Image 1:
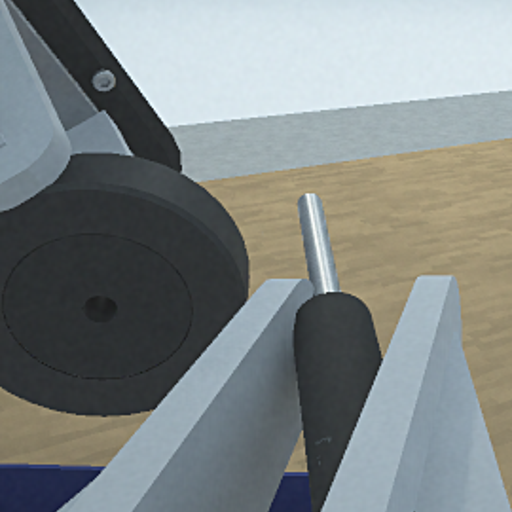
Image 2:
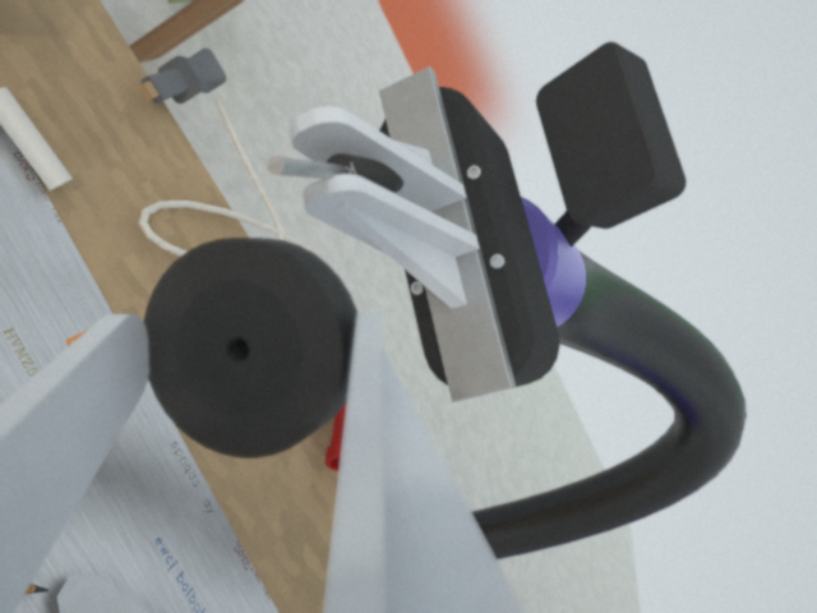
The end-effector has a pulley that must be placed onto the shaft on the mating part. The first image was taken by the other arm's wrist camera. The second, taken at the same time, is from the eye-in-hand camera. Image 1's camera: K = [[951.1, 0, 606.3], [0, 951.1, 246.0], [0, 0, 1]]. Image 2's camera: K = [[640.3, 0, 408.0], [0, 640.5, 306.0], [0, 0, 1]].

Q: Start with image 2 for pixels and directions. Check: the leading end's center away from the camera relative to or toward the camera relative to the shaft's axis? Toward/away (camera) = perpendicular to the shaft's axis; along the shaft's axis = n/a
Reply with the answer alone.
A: Away

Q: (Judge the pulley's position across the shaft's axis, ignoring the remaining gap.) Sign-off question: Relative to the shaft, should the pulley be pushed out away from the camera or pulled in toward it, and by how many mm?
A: In toward the camera, 8.6 mm

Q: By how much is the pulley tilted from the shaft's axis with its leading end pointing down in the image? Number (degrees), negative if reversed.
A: 3.8

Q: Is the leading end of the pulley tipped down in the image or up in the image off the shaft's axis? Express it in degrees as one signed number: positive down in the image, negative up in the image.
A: 3.8

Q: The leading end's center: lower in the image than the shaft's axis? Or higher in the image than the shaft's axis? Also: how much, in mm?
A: Lower, 33.6 mm

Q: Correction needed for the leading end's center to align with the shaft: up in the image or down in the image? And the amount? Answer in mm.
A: Up, 33.6 mm
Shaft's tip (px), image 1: [309, 204]
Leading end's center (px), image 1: [100, 309]
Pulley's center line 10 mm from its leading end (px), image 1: [111, 276]
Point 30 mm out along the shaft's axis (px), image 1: [296, 135]
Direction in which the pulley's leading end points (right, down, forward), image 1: [0.27, 0.46, -0.84]
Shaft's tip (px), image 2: [275, 165]
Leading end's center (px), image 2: [267, 340]
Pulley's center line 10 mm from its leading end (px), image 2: [242, 348]
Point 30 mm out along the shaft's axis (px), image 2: [185, 155]
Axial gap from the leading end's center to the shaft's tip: 1.5 mm
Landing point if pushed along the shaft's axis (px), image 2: [271, 338]
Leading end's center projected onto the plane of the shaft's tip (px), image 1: [99, 314]

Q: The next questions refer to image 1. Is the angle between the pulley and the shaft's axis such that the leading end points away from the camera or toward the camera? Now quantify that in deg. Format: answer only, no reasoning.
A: Away, 1.5 degrees

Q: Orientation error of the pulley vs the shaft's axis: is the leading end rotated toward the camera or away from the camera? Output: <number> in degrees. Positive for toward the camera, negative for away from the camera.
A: -1.5
